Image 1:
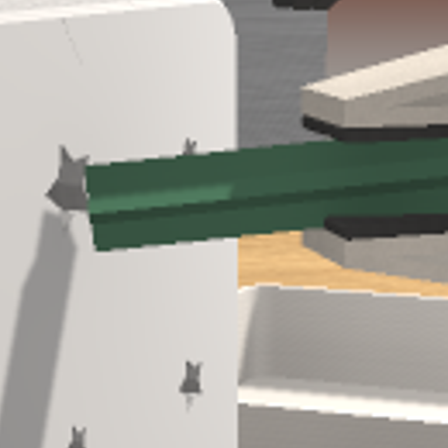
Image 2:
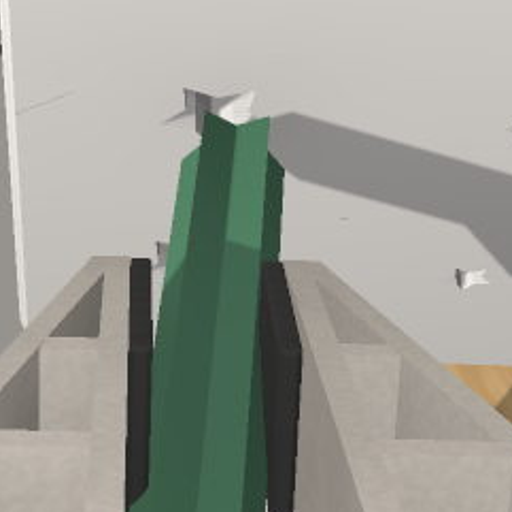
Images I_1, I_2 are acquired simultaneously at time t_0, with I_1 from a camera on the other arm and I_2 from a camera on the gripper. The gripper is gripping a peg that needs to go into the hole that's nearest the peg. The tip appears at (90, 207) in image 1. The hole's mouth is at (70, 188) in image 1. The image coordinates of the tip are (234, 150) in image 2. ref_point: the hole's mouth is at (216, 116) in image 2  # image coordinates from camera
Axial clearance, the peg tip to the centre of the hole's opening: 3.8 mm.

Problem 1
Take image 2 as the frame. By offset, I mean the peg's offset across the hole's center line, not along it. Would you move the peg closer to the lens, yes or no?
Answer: Yes
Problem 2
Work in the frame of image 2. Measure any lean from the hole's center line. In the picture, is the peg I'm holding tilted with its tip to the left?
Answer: No
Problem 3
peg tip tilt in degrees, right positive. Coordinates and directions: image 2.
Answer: 4
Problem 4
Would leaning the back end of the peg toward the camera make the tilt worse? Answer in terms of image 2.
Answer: Yes
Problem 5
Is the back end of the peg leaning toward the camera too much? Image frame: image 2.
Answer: Yes
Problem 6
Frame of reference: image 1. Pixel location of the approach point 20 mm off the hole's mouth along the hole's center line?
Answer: (199, 196)
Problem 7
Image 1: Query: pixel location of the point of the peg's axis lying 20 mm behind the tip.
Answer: (233, 191)
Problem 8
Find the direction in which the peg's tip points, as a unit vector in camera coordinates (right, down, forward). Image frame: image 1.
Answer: [-0.99, 0.11, -0.01]
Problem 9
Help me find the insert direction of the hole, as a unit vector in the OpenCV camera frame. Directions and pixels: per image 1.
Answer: [-0.92, -0.09, 0.37]
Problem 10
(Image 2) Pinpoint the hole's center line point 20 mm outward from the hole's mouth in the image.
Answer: (217, 266)
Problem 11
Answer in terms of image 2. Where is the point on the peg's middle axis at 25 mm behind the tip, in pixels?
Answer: (220, 279)
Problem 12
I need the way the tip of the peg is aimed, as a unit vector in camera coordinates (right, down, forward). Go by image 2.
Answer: [0.11, -0.57, 0.82]
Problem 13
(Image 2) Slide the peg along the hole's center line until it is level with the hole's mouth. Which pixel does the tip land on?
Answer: (233, 122)
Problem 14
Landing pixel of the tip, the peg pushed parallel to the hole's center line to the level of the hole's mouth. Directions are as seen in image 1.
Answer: (66, 205)
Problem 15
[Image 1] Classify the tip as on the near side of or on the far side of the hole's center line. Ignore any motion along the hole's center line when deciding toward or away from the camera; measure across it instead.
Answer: Near side
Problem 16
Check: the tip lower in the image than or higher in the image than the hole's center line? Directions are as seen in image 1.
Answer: Lower
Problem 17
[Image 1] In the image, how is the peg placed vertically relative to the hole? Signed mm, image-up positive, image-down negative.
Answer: -2.4 mm
